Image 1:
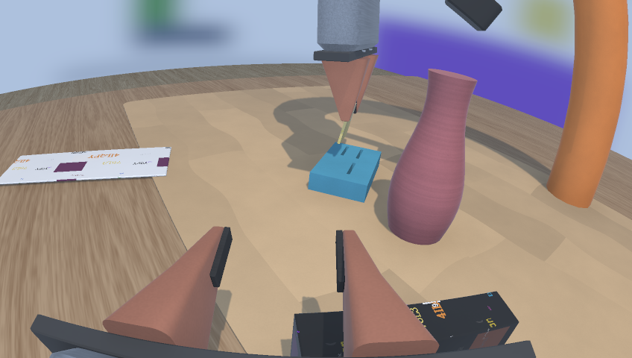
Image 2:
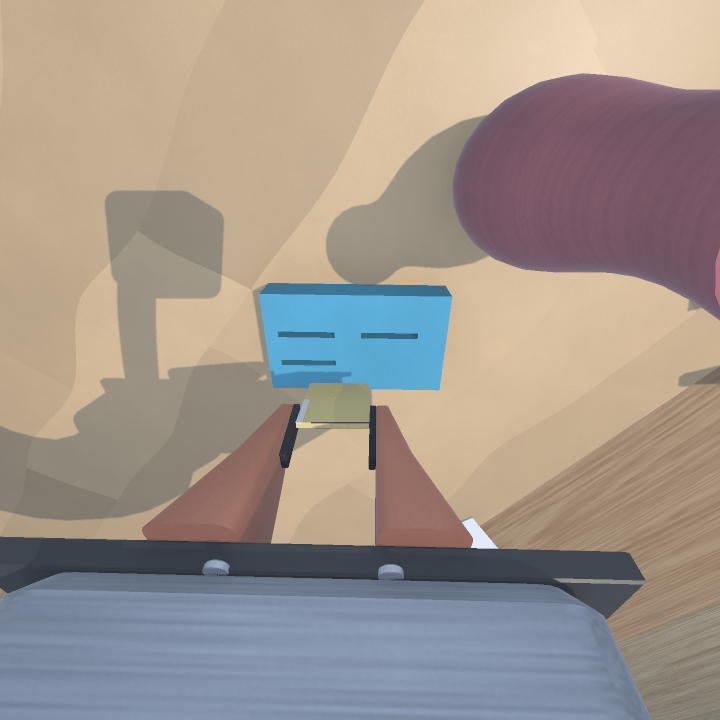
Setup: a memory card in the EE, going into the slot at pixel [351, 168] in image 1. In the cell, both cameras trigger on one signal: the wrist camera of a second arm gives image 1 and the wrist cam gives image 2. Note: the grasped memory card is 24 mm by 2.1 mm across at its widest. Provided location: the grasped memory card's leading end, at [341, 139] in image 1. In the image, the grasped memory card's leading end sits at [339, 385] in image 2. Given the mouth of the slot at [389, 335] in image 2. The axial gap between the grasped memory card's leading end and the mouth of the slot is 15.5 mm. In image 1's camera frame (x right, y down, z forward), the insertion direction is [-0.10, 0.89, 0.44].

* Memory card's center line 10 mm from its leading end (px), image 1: [345, 129]
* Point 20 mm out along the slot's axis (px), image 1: [354, 145]
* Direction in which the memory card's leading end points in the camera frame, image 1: [-0.26, 0.83, 0.49]
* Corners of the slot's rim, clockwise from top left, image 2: [360, 332], [418, 333], [417, 339], [360, 338]
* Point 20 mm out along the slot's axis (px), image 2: [391, 358]
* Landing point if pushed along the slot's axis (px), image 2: [342, 366]
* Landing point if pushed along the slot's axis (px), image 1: [339, 155]
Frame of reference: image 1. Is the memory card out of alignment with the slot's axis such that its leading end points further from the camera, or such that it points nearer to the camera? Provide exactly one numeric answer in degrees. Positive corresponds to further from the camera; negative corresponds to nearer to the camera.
2.8
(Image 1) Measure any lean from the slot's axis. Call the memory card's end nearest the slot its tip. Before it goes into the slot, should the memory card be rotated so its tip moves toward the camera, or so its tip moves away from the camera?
It should be rotated so its tip moves toward the camera.
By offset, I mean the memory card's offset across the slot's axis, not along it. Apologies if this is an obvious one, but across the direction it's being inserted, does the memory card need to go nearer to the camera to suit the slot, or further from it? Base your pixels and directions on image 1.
nearer
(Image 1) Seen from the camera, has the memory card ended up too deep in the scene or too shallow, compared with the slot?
Too deep
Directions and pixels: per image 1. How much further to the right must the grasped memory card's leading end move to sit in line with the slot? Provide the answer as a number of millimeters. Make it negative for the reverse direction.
12
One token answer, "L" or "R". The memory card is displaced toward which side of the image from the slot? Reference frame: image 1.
L
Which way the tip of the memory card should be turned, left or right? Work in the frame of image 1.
It should be turned to the right.
